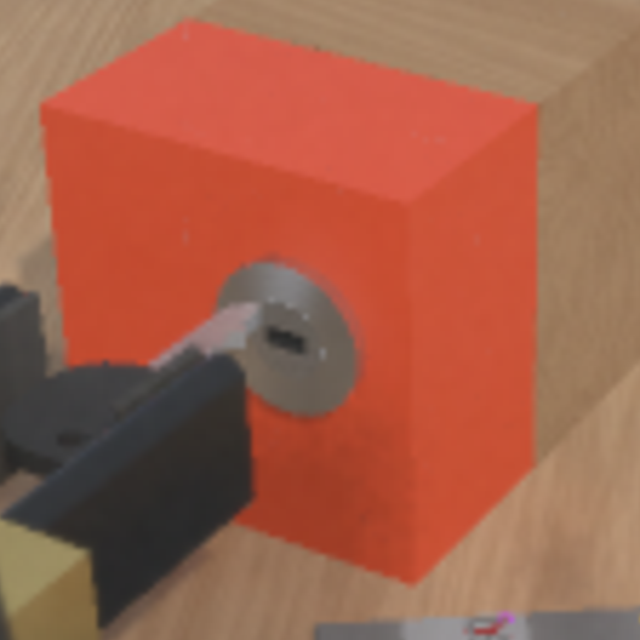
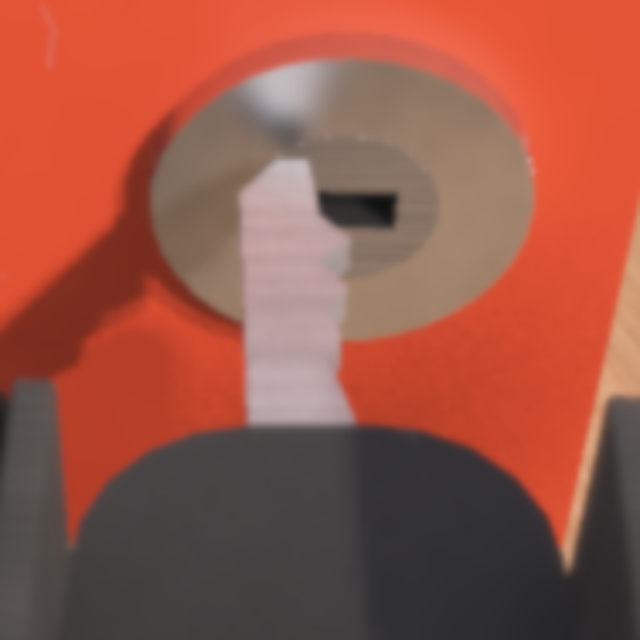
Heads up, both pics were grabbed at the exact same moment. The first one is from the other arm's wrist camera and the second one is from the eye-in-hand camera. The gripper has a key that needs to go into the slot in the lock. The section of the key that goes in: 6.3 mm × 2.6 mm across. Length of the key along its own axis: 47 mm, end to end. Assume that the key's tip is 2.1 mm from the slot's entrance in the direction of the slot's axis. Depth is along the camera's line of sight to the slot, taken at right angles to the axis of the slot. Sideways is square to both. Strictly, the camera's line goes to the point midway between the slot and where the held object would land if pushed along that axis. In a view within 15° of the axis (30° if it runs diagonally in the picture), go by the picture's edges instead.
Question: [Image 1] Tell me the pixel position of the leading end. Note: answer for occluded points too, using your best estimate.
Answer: (255, 312)
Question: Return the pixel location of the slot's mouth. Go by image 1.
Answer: (285, 340)
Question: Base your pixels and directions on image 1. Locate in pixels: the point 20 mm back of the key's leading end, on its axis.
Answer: (172, 375)
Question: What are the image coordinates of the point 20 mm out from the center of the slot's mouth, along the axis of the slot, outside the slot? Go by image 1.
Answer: (201, 406)
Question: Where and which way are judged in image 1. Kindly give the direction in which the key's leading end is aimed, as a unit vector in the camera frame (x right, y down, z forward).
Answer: [0.46, -0.42, 0.78]
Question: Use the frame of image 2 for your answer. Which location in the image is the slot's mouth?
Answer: (342, 209)
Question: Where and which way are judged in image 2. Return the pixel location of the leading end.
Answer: (290, 176)
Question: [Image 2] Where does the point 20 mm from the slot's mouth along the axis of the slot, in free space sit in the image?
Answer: (353, 450)
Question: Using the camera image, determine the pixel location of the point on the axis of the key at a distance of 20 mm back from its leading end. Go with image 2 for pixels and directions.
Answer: (305, 417)
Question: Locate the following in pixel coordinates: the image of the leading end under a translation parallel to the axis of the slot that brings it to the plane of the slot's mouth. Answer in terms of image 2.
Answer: (290, 153)
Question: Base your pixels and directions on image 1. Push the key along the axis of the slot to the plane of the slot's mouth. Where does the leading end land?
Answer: (263, 306)
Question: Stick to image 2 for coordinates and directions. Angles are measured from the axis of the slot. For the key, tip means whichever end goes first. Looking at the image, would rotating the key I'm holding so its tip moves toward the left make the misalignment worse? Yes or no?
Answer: Yes
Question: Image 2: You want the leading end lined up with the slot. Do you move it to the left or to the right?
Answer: Right
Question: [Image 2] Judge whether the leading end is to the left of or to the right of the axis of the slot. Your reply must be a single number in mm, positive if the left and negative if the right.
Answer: 3
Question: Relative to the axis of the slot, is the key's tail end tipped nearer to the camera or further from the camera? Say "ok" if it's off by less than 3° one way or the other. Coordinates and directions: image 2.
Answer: ok
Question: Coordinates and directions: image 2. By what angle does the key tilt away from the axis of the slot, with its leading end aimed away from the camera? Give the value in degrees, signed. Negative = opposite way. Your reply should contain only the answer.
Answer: 1
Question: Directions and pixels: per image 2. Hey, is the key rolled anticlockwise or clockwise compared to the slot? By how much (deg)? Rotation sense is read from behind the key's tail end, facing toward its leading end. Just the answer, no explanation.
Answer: Anticlockwise, 1°
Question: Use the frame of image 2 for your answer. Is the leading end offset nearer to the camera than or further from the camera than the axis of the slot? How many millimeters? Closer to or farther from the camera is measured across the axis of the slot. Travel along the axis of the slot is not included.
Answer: Nearer, 5 mm
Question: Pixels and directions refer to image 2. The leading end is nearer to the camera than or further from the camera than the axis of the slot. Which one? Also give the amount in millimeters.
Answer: Nearer, 5 mm
